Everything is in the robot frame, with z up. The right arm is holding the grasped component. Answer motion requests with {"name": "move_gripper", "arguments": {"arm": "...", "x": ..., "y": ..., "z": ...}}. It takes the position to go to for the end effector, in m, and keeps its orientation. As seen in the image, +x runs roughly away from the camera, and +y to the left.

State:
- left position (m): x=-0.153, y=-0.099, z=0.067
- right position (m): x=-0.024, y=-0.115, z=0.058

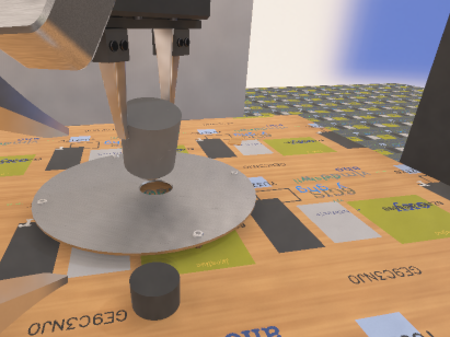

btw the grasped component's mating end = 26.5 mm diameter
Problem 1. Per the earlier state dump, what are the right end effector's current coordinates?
x=-0.024, y=-0.115, z=0.058
